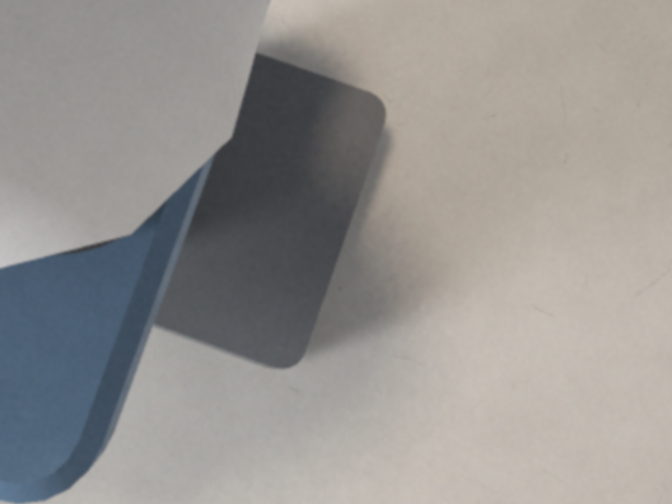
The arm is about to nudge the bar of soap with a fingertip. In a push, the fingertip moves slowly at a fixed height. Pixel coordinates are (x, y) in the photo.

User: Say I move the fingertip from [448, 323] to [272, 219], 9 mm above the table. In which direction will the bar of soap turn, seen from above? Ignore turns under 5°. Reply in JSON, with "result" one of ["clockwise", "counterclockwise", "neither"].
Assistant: {"result": "neither"}
